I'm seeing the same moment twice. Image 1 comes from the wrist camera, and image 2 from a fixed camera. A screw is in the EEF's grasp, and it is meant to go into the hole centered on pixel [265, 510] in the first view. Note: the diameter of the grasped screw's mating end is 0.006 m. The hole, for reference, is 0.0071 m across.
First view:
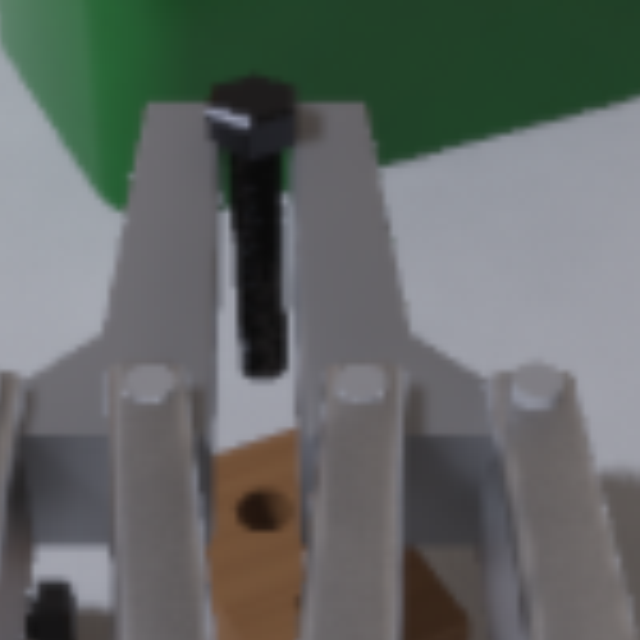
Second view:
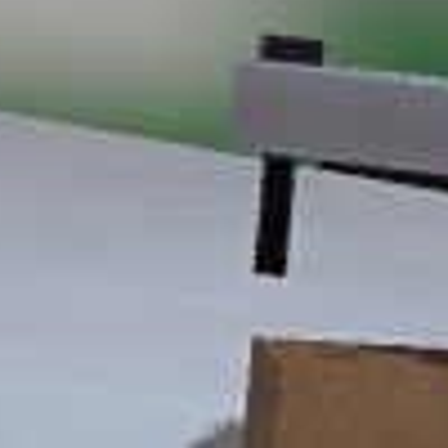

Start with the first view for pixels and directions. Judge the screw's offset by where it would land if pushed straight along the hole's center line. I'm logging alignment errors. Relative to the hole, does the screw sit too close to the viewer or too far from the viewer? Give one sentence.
It sits too far from the viewer.
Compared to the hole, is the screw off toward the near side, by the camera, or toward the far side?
Toward the far side, 12.6 mm.
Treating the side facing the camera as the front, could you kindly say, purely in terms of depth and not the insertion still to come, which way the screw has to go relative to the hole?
Toward the front
